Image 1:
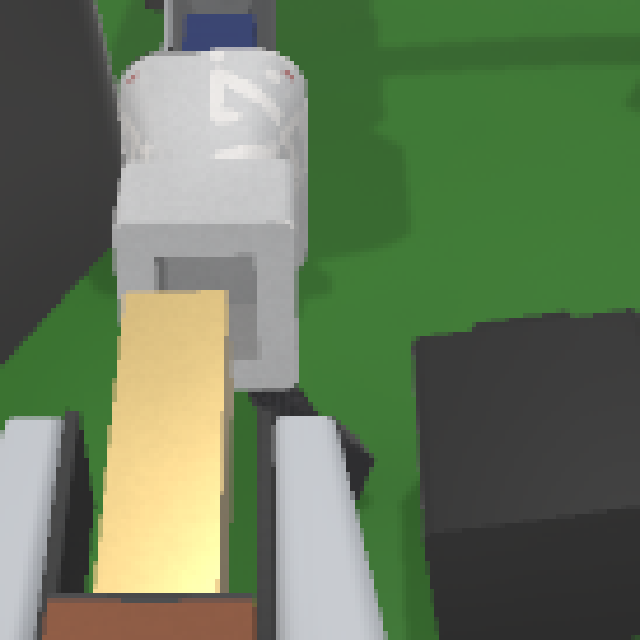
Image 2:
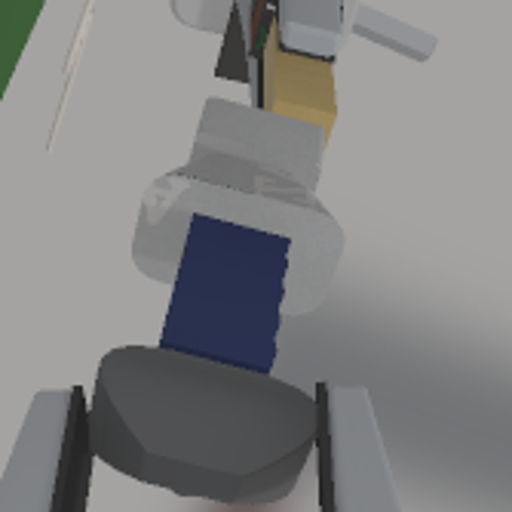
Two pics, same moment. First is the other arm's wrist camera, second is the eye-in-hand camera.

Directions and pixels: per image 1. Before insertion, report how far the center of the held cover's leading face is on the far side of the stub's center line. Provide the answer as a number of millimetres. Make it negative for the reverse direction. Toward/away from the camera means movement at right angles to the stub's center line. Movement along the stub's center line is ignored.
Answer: 9

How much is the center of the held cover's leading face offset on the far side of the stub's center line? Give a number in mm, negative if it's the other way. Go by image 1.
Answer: 9

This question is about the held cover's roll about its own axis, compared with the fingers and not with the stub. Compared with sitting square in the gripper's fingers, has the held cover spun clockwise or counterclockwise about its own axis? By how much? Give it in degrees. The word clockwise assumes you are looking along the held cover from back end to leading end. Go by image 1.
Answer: 16 deg clockwise

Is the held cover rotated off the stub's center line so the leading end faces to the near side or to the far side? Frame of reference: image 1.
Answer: Near side

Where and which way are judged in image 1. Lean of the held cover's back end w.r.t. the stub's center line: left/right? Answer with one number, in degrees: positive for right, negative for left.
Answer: 0
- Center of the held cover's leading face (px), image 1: (207, 309)
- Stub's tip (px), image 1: (180, 341)
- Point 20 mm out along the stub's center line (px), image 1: (189, 208)
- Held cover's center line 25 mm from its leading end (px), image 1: (215, 183)
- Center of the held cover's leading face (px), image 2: (255, 153)
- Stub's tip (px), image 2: (299, 126)
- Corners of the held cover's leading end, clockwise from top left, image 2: (207, 93), (327, 126), (299, 208), (185, 178)
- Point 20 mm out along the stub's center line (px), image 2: (302, 188)
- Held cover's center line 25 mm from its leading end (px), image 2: (237, 238)
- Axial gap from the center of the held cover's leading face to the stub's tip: 15 mm
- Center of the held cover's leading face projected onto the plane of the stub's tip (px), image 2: (256, 109)
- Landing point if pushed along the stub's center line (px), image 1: (203, 411)

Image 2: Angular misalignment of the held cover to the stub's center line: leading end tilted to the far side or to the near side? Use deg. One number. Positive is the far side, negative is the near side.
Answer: 1

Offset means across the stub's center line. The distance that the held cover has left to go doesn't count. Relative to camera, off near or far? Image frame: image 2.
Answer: Near

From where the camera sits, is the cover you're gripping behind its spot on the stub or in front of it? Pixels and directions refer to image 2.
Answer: In front
